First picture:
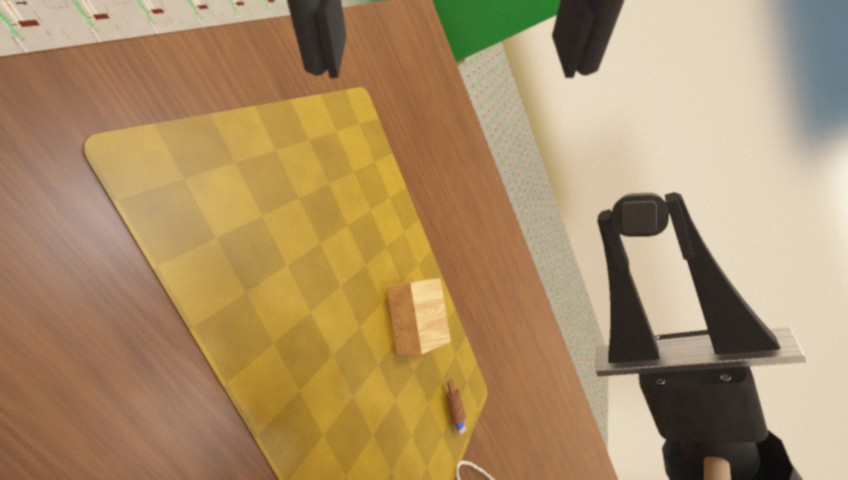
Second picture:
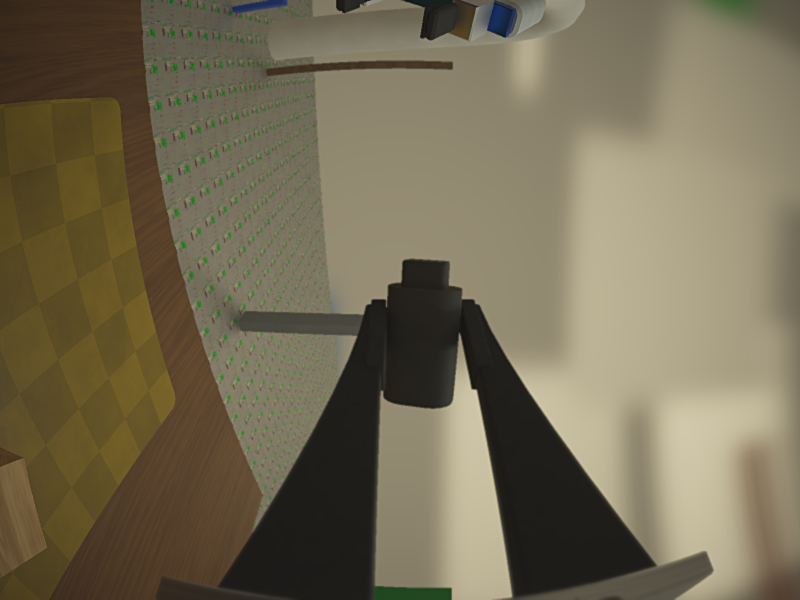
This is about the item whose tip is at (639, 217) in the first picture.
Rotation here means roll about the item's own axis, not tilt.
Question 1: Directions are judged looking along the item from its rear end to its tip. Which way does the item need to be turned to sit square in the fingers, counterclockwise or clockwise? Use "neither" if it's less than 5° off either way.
clockwise
